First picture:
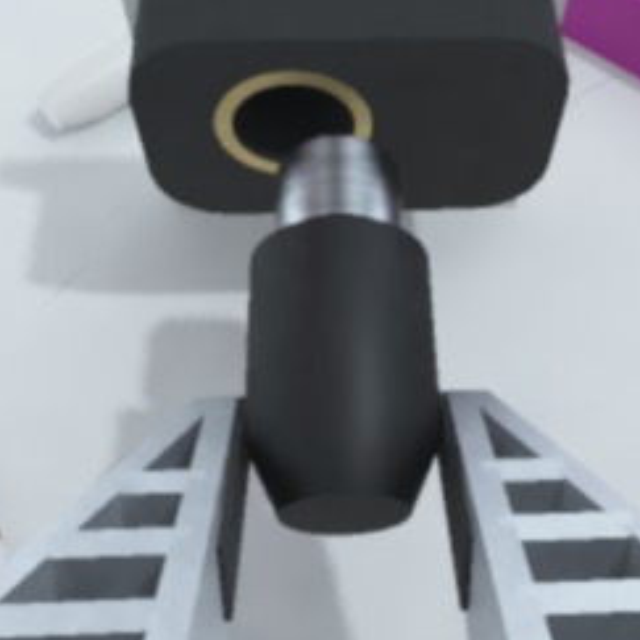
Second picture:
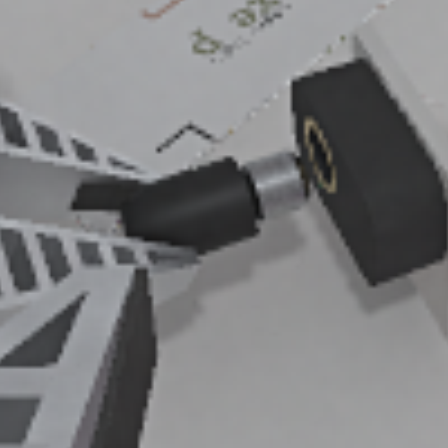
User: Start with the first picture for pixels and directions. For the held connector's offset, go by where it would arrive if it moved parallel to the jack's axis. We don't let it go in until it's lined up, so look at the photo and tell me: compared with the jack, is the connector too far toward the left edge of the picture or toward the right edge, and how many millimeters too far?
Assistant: Toward the right edge, 5.0 mm
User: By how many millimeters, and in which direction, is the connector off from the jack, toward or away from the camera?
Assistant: 1.1 mm toward the camera
